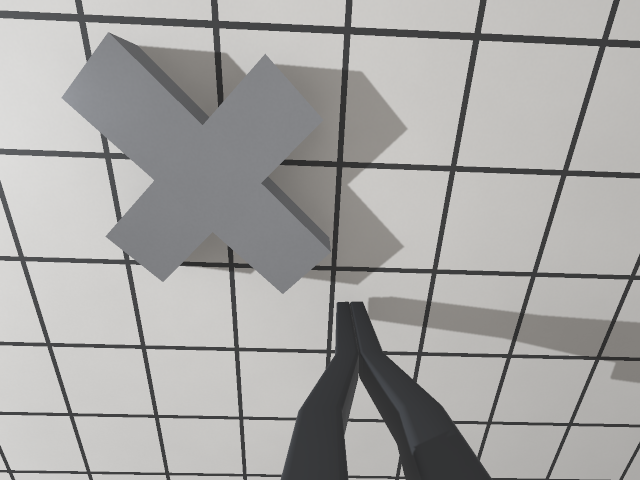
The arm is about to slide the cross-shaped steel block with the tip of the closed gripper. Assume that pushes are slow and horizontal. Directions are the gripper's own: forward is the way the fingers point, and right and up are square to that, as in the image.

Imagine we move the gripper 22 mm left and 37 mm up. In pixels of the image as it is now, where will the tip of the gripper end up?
[281, 215]

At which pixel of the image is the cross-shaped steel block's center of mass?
[215, 178]

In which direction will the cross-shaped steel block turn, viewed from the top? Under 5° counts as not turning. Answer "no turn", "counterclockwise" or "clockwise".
counterclockwise
